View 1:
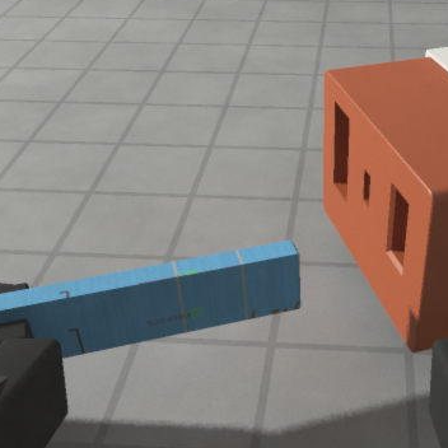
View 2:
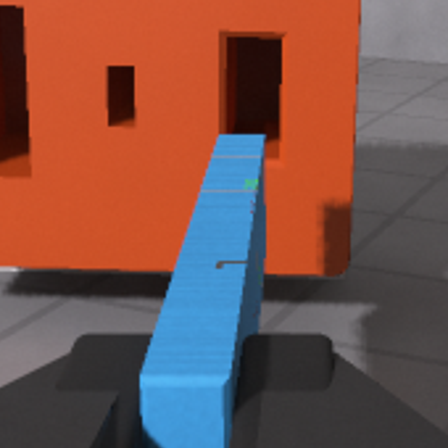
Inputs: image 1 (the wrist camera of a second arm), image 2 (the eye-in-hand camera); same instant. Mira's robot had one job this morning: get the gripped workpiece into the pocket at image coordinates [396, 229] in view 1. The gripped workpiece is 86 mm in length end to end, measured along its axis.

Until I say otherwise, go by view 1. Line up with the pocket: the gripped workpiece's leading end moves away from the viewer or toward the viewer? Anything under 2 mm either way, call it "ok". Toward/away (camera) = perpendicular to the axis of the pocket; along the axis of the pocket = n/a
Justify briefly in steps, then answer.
Tip at (297, 274), pocket at (396, 229)
Gap along the axis ≈ 28.7 mm
Pushed straight in, it lands at (394, 255)
Its miss has a component of 7.3 px away from the viewer
Scale that way ≈ 1.28 px/mm
Offset = 7.3 / 1.28 = 5.7 mm
Answer: Toward
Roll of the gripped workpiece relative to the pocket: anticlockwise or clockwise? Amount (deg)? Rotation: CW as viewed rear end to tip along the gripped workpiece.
Anticlockwise, 2 deg
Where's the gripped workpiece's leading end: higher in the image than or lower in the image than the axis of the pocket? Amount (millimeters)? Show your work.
Tip at (297, 274), pocket at (396, 229)
Gap along the axis ≈ 28.7 mm
Pushed straight in, it lands at (394, 255)
Its miss has a component of 24.6 px toward the bottom of the picture
Scale that way ≈ 3.59 px/mm
Offset = 24.6 / 3.59 = 6.9 mm
Answer: Lower, 6.9 mm
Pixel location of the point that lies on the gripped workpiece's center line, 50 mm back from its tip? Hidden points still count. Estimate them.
(110, 311)
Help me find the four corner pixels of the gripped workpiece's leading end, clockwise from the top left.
(293, 242), (299, 253), (300, 305), (294, 293)
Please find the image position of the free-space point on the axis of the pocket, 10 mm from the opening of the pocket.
(362, 236)
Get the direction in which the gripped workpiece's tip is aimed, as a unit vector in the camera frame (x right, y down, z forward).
[0.95, -0.19, 0.23]
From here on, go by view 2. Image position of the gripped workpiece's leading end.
(243, 193)
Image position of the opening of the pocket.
(253, 100)
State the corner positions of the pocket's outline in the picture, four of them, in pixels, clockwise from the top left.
(225, 37), (282, 39), (279, 161), (224, 159)
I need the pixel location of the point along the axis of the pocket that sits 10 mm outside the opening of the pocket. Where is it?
(250, 111)
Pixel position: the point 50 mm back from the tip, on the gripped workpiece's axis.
(220, 317)
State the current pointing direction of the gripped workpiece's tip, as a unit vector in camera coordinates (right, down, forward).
[0.00, -0.30, 0.95]
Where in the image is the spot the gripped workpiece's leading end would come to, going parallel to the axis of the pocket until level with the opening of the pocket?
(251, 150)
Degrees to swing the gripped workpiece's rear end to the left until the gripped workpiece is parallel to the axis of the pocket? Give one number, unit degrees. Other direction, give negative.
0
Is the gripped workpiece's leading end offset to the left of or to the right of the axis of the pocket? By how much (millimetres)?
Left, 0.5 mm
